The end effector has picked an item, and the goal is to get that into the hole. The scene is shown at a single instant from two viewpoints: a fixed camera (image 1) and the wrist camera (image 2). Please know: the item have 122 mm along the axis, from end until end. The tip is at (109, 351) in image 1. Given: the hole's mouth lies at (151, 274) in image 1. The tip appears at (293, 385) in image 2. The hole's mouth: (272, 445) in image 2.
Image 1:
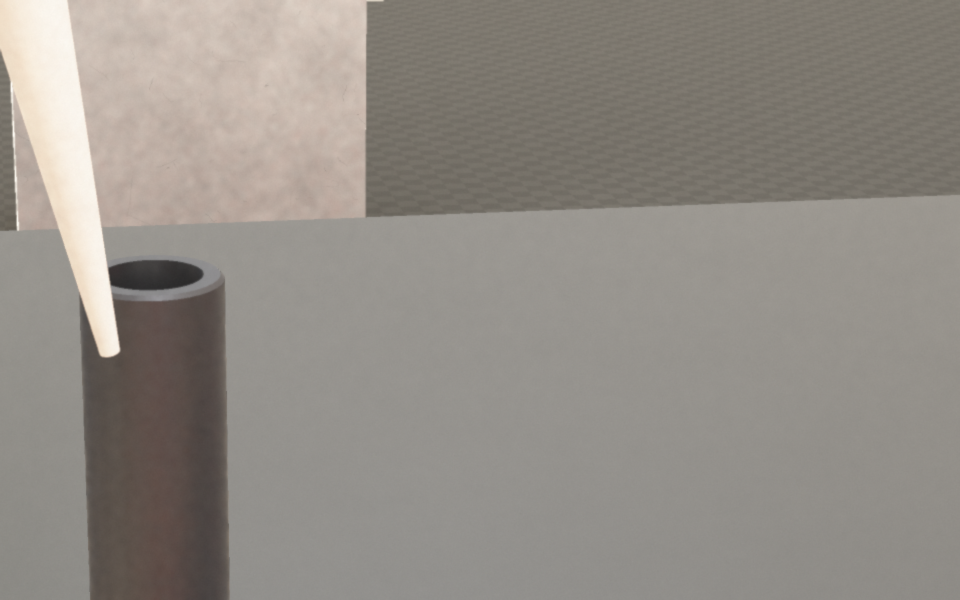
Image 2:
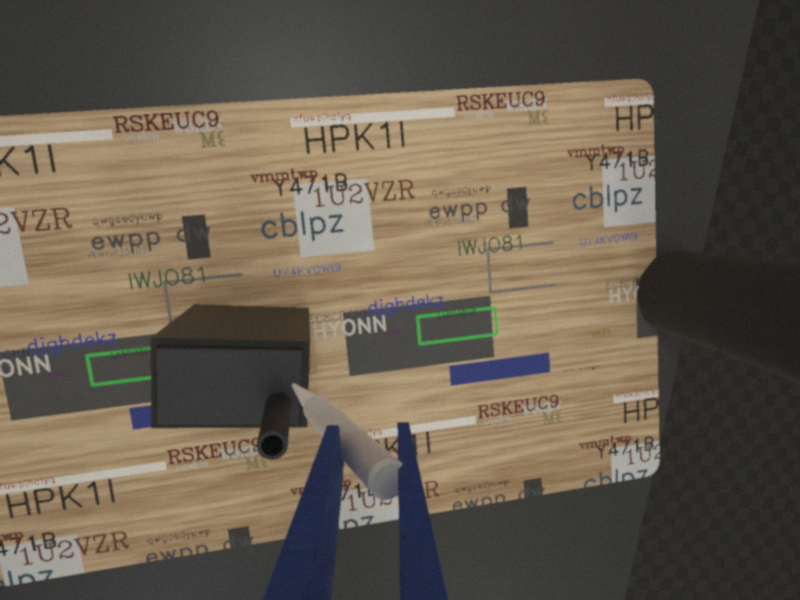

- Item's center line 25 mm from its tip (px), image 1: (41, 62)
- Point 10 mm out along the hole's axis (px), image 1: (149, 170)
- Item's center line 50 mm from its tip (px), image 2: (319, 411)
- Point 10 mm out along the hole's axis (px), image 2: (270, 454)
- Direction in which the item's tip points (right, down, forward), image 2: [-0.35, -0.04, 0.93]
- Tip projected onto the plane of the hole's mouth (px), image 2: (293, 383)
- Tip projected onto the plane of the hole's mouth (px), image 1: (110, 383)

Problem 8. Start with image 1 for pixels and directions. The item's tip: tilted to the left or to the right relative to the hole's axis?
Right

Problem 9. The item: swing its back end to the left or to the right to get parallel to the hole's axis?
Right

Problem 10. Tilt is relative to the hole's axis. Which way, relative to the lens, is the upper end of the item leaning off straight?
Toward the lens

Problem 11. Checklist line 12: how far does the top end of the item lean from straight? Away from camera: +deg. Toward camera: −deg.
-8°

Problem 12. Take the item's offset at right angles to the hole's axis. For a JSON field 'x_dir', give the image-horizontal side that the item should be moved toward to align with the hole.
right

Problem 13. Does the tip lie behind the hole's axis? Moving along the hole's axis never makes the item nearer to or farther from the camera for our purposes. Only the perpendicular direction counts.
No

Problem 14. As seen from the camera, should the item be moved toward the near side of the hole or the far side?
far

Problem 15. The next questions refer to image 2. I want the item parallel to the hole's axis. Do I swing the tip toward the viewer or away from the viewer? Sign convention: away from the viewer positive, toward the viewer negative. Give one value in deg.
-7
